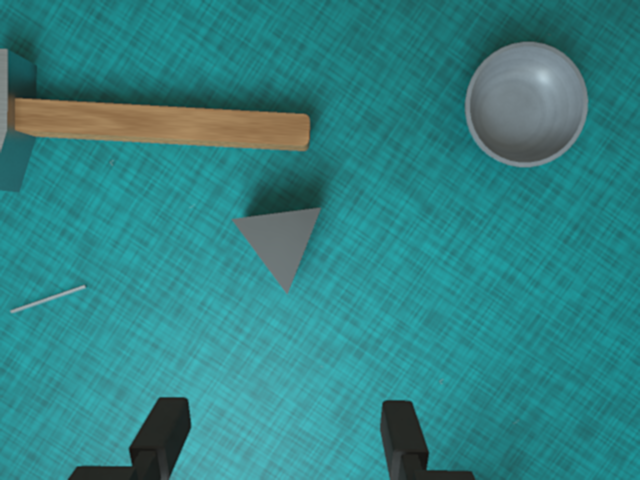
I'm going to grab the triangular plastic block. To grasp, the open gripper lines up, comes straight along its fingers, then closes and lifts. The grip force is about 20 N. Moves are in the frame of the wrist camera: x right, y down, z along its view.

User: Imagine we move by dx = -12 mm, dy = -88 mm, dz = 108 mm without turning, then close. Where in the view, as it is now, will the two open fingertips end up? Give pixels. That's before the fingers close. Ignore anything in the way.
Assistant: [234, 196] and [333, 198]

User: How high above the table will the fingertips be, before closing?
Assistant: 40 mm

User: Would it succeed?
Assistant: No.
